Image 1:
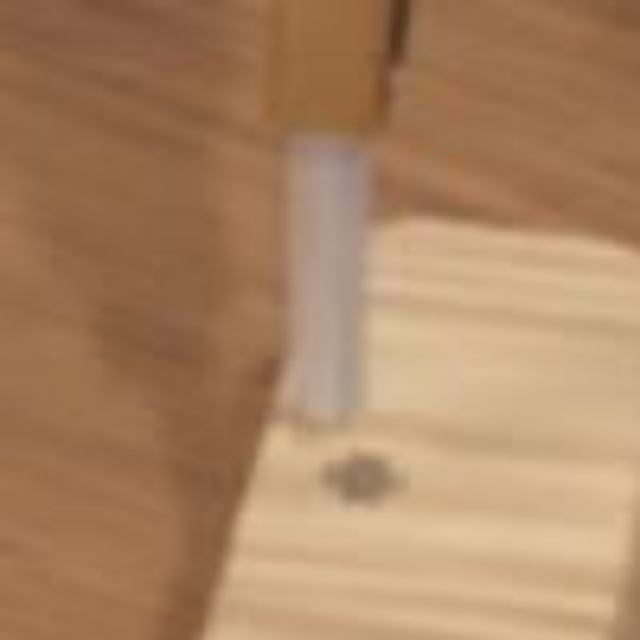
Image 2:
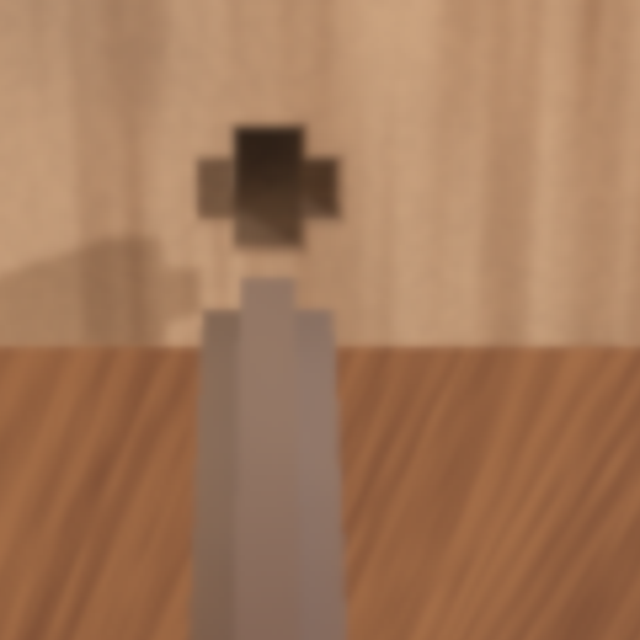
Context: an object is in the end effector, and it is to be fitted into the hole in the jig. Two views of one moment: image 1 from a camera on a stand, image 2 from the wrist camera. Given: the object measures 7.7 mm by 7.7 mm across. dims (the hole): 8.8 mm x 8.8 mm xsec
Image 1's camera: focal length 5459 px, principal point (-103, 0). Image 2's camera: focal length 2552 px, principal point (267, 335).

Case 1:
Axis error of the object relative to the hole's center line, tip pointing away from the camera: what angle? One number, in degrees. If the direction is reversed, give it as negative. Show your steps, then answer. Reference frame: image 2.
Tip at (267, 328)
20 mm back along its center line: (267, 536)
If it were straight, that would be at (267, 536)
The difference has a component of 0.0 px closer to the camera
At about 15.07 px/mm, that's 0.0 / 15.07 = 0.0 mm
Its tail end leans asin(0.0 / 20) = 0° that way
Final answer: 0
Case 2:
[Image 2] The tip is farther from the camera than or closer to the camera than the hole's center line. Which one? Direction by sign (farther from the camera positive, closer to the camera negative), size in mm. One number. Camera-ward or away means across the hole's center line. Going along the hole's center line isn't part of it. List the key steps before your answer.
Image 2: tip at (267, 328), hole at (267, 190)
Image 1: tip at (329, 402), hole at (365, 475)
Let g be the gap along the axis, d the offset away from image 2's camera, and s the offset to the right in image 2
s ≈ 0.1 mm
In image 2 it looks 8.2 mm out along the axis: 0.5 g + 0.87 d = 8.2
In image 1 it looks 7.8 mm out along the axis: 0.78 g + 0.1 d - 0.62 s = 7.8
Solving: g = 9.6 mm, d = 3.9 mm
Final answer: 3.9
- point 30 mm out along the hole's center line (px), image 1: (368, 253)
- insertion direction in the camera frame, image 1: [0.04, 0.83, 0.55]
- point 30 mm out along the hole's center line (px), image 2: (266, 481)
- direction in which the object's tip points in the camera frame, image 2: [0.00, -0.55, 0.84]
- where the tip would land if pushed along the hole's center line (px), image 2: (267, 245)
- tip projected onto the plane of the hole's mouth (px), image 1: (328, 471)
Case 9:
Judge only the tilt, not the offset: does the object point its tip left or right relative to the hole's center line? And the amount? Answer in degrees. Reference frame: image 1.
0°
